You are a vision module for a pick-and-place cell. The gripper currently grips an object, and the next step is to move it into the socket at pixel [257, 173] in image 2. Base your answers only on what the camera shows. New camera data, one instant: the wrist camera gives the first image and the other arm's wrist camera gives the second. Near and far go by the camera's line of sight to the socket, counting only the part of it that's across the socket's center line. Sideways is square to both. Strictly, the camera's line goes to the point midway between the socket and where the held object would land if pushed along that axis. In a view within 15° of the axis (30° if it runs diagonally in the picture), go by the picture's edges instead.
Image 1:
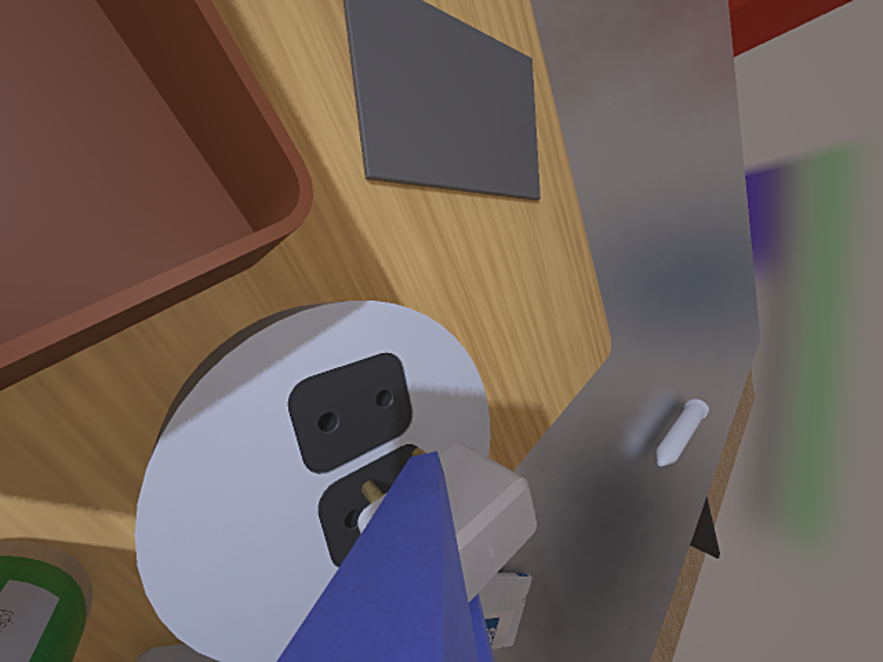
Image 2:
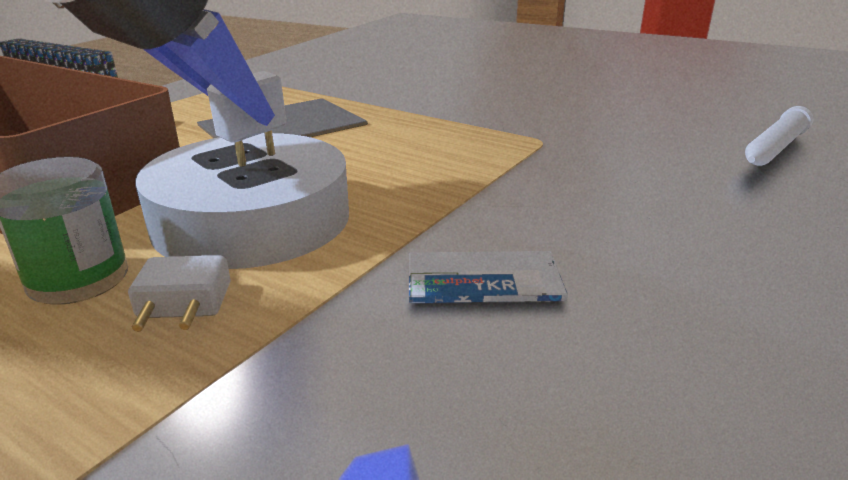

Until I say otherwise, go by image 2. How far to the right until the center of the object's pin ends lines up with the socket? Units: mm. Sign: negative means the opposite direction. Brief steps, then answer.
Tip at (257, 160), socket at (257, 173)
Gap along the axis ≈ 2.8 mm
Pushed straight in, it lands at (258, 164)
Its miss has a component of 1.4 px to the right
Scale that way ≈ 1.88 px/mm
Offset = 1.4 / 1.88 = 0.7 mm
Answer: -0.7
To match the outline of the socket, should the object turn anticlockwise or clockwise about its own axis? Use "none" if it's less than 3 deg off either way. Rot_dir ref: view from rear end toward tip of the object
Clockwise
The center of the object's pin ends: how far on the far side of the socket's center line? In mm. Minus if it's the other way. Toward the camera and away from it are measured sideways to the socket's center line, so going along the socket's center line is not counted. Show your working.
Image 2: tip at (257, 160), socket at (257, 173)
Image 1: tip at (393, 469), socket at (380, 502)
Let g be the gap along the axis, d the offset away from image 2's camera, and s the offset to the right in image 2
s ≈ 0.8 mm
In image 2 it looks 7.1 mm out along the axis: 0.93 g + 0.38 d = 7.1
In image 1 it looks -3.9 mm out along the axis: 0.63 g - 0.51 d + 0.58 s = -3.9
Solving: g = 2.8 mm, d = 12.0 mm
Answer: 12.0
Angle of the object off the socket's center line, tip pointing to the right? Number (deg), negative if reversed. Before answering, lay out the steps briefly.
Tip at (257, 160)
20 mm back along its center line: (251, 125)
If it were straight, that would be at (252, 125)
The difference has a component of 0.9 px to the left
At about 1.91 px/mm, that's 0.9 / 1.91 = 0.5 mm
Its rear end leans asin(0.5 / 20) = 1° that way, so its tip points to the right
Answer: 1
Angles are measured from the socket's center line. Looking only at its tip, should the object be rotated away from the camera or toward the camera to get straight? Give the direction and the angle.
Toward the camera, 2°
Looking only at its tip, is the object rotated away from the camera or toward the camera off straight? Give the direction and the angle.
Away from the camera, 2°
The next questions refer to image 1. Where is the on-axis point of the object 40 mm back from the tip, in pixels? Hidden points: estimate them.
(471, 542)
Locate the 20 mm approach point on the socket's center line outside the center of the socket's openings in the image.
(412, 535)
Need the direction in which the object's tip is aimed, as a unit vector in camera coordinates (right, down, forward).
[-0.57, -0.07, 0.82]
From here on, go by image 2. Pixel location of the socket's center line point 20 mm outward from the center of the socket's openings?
(252, 137)
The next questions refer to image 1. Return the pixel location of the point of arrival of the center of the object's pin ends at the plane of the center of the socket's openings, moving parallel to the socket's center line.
(389, 466)
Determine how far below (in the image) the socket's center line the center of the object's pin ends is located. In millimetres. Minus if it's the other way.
-9.9
